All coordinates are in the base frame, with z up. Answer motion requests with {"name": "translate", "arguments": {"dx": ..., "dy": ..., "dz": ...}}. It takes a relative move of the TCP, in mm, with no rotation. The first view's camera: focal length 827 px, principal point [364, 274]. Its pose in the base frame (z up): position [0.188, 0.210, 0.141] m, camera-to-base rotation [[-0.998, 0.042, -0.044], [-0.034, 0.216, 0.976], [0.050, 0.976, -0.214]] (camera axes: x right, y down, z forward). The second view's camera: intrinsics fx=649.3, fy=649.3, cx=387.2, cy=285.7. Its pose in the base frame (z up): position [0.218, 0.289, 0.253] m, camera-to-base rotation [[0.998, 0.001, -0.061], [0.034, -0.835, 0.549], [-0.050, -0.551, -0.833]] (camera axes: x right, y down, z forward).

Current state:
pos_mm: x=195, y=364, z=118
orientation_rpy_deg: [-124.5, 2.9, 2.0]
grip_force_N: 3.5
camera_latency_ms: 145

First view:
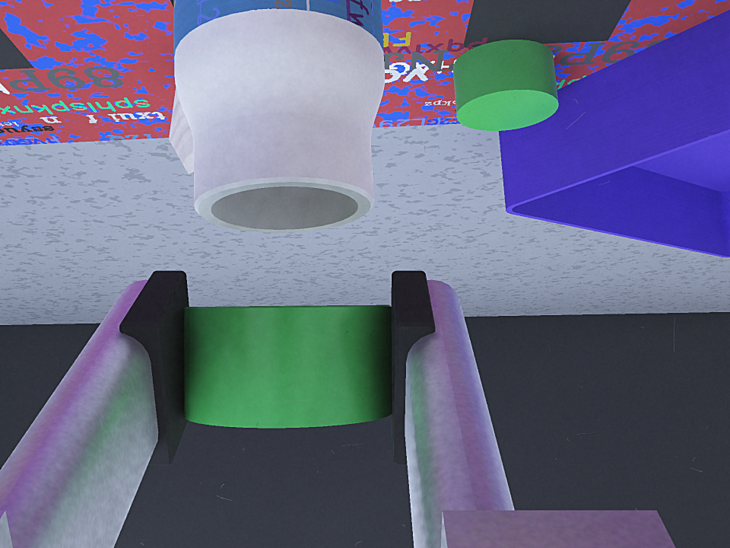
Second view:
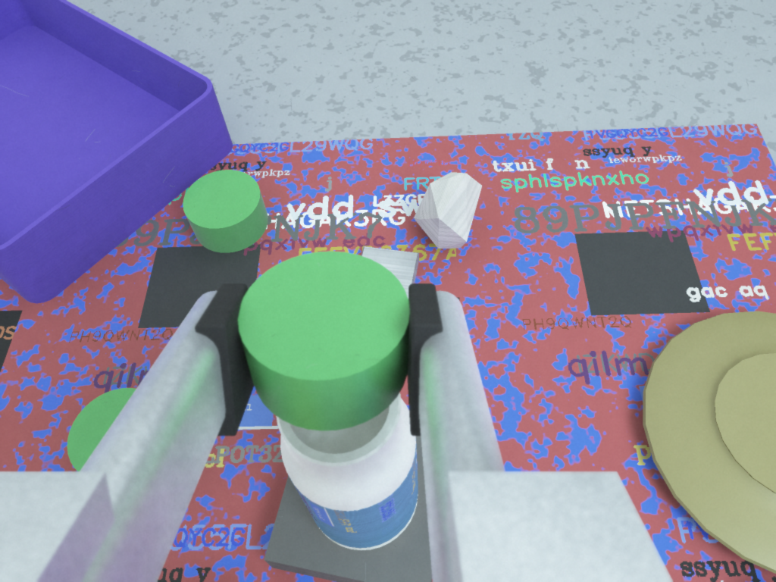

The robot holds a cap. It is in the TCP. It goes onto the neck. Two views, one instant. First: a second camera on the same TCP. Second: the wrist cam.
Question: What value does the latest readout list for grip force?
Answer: 3.5 N
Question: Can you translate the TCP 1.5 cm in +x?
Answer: {"name": "translate", "arguments": {"dx": 15, "dy": 0, "dz": 0}}
